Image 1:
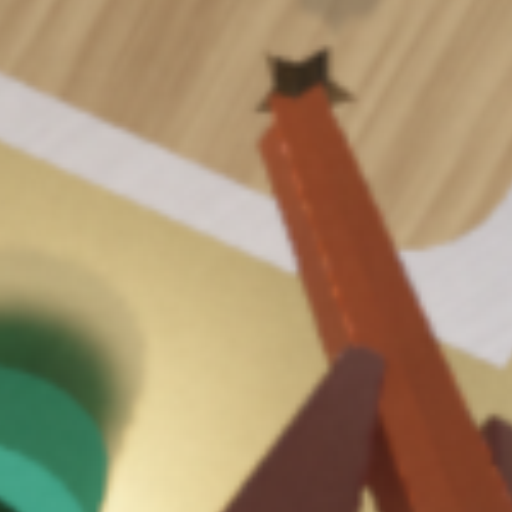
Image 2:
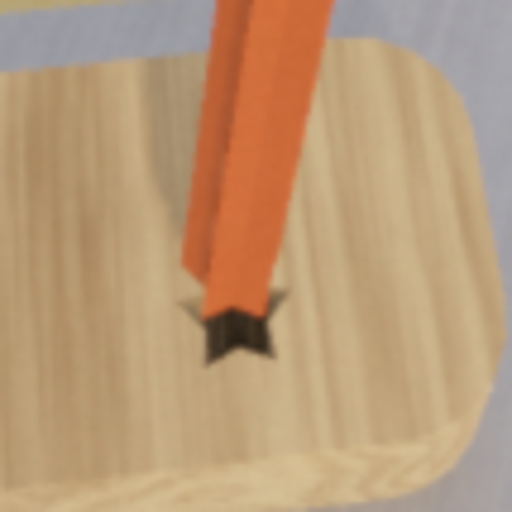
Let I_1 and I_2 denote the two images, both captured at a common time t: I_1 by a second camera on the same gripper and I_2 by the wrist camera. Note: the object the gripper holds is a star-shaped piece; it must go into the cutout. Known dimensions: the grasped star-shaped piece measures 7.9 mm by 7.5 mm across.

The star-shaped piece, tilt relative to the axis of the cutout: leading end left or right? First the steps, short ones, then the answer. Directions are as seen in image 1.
Leading end at (297, 121)
50 mm back along its center line: (403, 391)
If it were straight, that would be at (261, 449)
The difference has a component of 134.8 px right
At about 15.47 px/mm, that's 134.8 / 15.47 = 8.7 mm
Its back end leans asin(8.7 / 50) = 10° that way, so its leading end points left
Answer: left
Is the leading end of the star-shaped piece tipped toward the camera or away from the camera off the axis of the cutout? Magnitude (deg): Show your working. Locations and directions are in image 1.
Leading end at (297, 121)
50 mm back along its center line: (403, 391)
If it were straight, that would be at (261, 449)
The difference has a component of 59.9 px toward the camera
At about 13.1 px/mm, that's 59.9 / 13.1 = 4.6 mm
Its back end leans asin(4.6 / 50) = 5° that way, so its leading end points away from the camera
Answer: away, 5°
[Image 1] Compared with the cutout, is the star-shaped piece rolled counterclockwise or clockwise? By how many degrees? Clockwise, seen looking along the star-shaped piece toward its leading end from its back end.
clockwise, 2°
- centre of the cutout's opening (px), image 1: (303, 89)
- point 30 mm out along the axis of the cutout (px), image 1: (286, 244)
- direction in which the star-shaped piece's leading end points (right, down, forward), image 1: [-0.27, -0.29, 0.92]
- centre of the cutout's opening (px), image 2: (235, 314)
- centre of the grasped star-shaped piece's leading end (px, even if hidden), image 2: (229, 281)
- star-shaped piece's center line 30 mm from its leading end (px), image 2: (268, 65)
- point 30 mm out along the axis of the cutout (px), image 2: (225, 178)
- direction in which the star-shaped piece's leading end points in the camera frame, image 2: [-0.11, 0.69, 0.72]
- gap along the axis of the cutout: 7.8 mm
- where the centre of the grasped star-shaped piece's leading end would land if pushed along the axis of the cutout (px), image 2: (231, 312)
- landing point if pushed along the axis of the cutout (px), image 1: (301, 86)
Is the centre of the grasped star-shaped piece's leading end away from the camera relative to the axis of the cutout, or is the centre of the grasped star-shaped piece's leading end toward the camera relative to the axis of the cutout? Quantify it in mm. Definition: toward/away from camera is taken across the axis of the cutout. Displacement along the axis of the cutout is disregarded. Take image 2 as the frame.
away, 0.2 mm
